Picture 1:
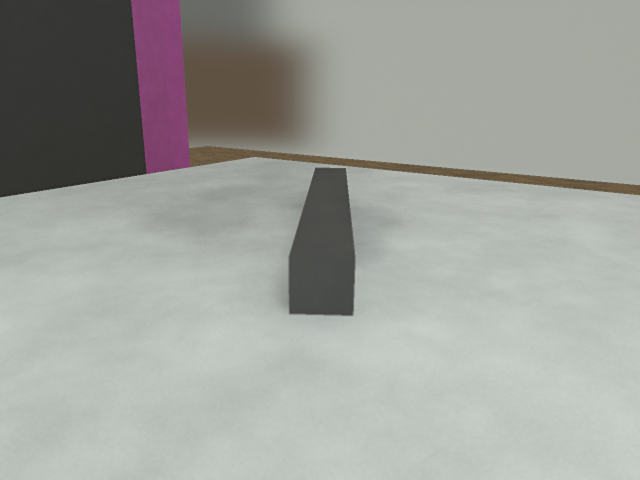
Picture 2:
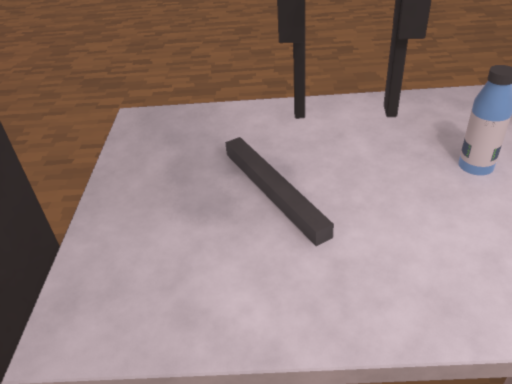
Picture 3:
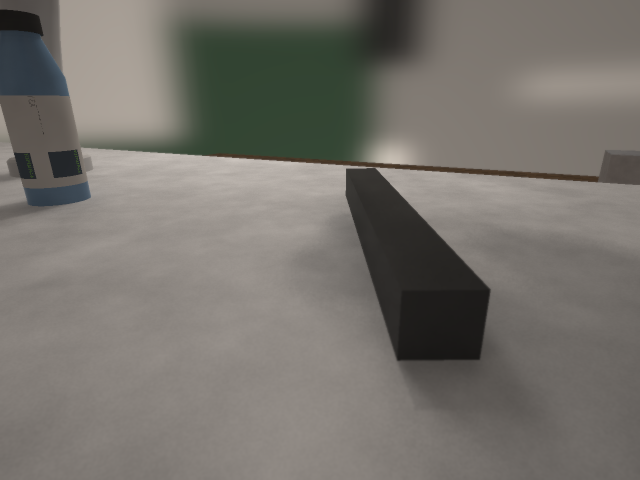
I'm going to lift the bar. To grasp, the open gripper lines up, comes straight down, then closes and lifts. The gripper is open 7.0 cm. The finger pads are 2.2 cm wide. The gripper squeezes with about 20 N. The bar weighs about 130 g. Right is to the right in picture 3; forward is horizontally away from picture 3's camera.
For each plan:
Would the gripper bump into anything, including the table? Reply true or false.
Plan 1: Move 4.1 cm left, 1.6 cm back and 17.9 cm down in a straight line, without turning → true
